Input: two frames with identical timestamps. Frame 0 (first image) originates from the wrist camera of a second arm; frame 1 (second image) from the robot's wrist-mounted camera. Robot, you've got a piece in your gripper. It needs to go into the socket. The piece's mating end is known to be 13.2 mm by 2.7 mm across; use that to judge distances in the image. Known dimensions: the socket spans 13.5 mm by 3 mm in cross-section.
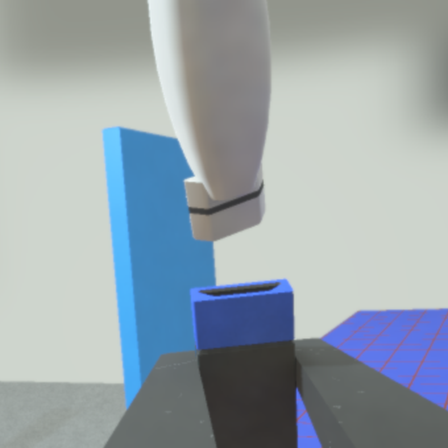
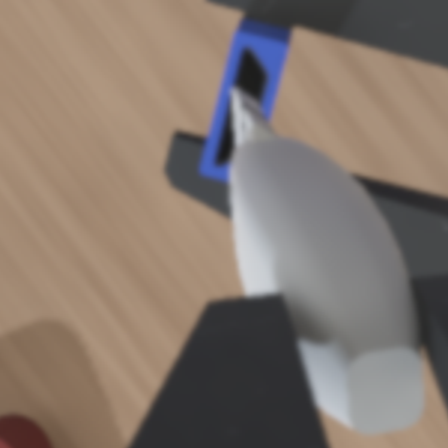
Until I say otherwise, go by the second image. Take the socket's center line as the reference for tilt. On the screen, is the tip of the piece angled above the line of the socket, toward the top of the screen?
Yes
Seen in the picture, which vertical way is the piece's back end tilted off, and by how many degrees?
Down, 8°
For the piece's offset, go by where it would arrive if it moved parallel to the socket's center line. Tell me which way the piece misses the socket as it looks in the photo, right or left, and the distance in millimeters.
Right, 1 millimeter
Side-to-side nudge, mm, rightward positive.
-1 mm
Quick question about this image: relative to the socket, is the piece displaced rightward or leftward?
It's displaced rightward.
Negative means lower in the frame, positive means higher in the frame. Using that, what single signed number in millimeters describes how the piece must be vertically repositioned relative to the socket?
+1 mm
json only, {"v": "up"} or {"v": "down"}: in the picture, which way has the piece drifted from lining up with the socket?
{"v": "down"}
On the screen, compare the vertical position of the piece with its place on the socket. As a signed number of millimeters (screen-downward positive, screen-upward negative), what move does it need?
-1 mm
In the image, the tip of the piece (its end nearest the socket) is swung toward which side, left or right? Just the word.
left
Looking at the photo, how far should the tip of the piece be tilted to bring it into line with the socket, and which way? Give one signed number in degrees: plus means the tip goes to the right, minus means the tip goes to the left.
16°
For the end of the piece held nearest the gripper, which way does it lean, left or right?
right
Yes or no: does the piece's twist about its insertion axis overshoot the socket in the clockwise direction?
No
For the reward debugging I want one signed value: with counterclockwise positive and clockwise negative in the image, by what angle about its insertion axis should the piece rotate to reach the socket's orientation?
-19°
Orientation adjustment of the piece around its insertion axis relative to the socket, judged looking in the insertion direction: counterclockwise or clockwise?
clockwise
